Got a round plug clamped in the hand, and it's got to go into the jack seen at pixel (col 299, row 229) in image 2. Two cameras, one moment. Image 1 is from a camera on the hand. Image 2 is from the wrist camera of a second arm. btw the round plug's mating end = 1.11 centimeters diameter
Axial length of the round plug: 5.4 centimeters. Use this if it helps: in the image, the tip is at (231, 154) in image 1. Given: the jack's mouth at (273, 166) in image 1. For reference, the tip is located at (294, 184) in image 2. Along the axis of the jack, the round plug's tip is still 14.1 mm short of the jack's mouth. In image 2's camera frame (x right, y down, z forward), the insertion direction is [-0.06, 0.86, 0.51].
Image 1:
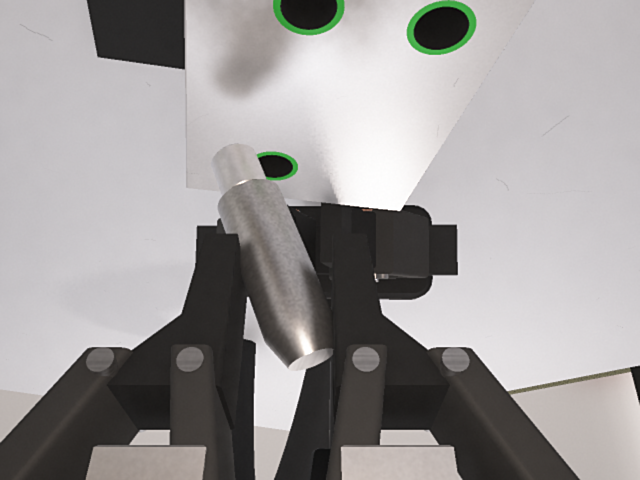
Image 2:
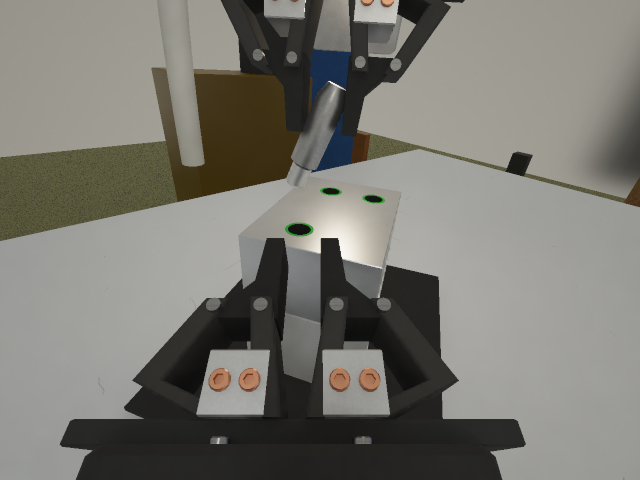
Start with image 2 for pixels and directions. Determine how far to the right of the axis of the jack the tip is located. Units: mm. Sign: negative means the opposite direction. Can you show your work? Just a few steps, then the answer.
Tip at (294, 184), jack at (299, 229)
Gap along the axis ≈ 14.1 mm
Pushed straight in, it lands at (293, 207)
Its miss has a component of 6.0 px to the left
Scale that way ≈ 1.83 px/mm
Offset = 6.0 / 1.83 = 3.3 mm
Answer: -3.3
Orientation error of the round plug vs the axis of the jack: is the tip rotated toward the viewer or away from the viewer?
away
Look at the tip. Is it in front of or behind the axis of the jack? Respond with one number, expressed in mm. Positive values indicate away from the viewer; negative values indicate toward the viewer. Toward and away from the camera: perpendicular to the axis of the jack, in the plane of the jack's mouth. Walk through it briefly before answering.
Image 2: tip at (294, 184), jack at (299, 229)
Image 1: tip at (231, 154), jack at (273, 166)
Let g be the gap along the axis, d the offset away from image 2's camera, and s the offset to the right in image 2
s ≈ -3.3 mm
In image 2 it looks 24.9 mm out along the axis: 0.87 g + 0.48 d + 0.01 s = 24.9
In image 1 it looks -2.3 mm out along the axis: 0.82 g - 0.55 d - 0.15 s = -2.3
Solving: g = 14.2 mm, d = 26.2 mm
Answer: 26.2
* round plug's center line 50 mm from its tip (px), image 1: (303, 339)
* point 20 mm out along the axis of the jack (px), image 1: (270, 226)
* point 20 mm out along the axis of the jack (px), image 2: (300, 192)
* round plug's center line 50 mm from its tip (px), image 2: (333, 95)
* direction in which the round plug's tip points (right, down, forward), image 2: [-0.42, 0.76, 0.49]
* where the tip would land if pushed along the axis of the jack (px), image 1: (235, 109)
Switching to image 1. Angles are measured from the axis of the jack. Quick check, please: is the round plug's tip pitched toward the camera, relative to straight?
No
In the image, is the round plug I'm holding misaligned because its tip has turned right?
No
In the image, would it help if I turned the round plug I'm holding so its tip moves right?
Yes
